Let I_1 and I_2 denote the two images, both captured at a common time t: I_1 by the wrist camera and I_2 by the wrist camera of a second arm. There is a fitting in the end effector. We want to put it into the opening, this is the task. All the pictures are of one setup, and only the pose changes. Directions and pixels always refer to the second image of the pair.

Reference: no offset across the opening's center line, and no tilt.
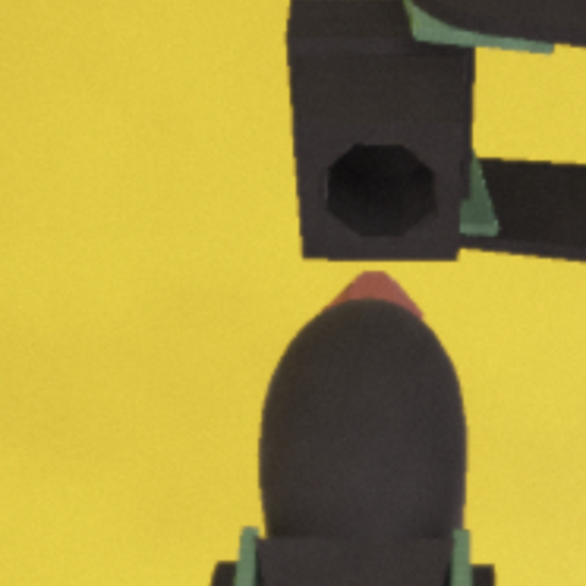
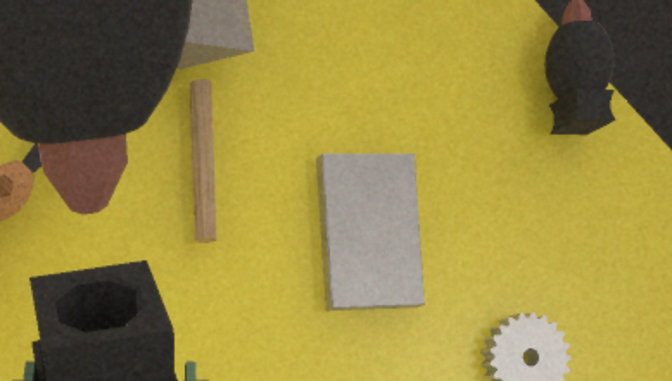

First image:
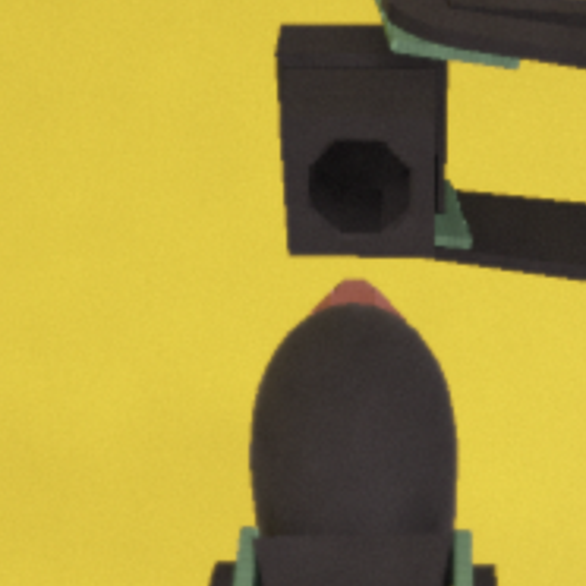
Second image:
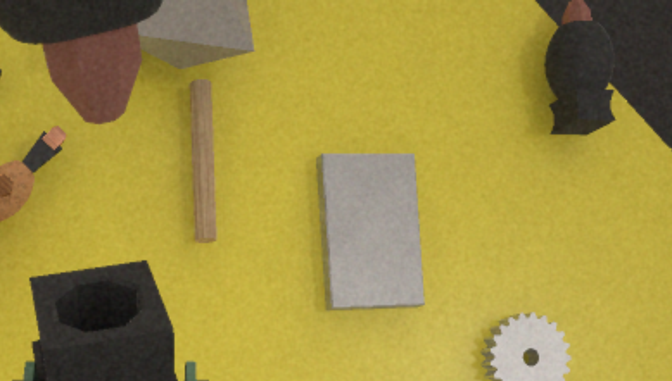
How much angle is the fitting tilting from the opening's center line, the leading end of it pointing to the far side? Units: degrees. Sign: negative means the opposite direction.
3
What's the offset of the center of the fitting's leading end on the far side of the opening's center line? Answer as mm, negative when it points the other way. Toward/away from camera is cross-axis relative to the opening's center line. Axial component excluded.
-0.5

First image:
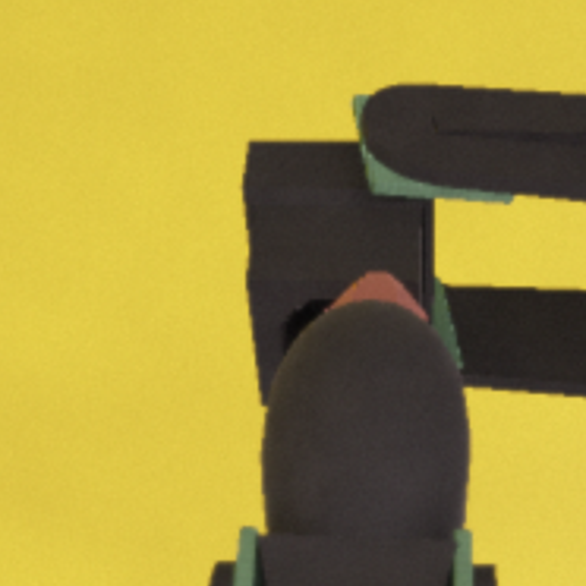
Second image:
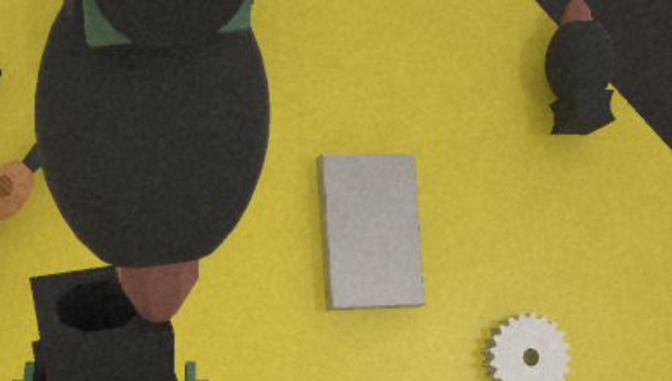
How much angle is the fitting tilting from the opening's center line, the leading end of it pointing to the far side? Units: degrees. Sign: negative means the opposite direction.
0
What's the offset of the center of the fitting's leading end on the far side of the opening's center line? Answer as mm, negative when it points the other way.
-3.7

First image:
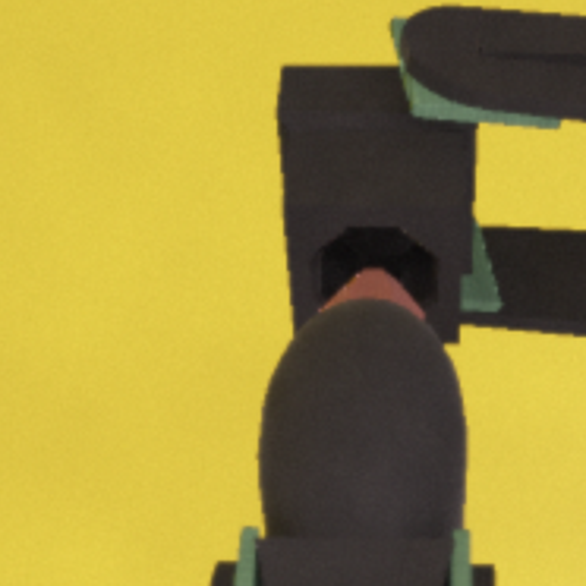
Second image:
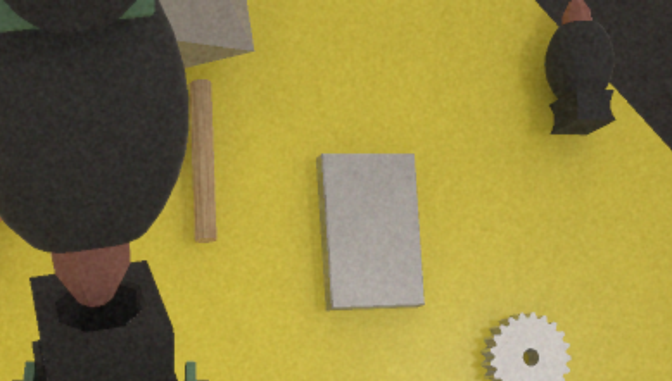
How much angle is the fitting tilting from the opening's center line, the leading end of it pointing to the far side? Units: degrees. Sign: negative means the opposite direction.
0
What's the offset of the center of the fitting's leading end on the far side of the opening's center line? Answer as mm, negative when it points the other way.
0.1

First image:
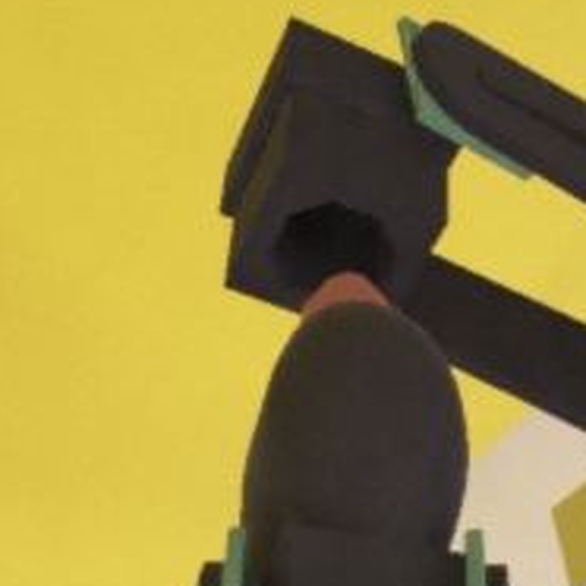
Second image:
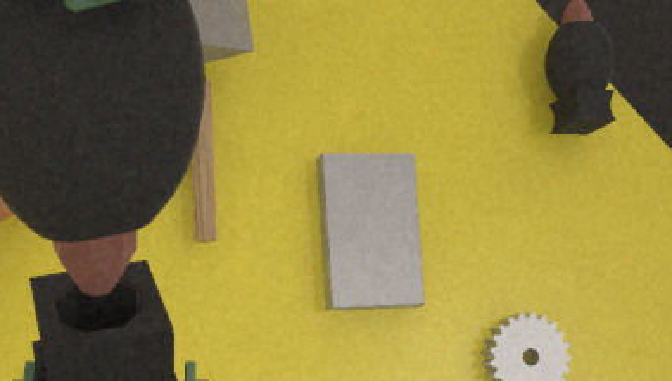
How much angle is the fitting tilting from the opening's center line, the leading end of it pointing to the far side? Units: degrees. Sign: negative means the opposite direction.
2
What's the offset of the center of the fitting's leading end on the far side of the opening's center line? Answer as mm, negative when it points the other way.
-2.1
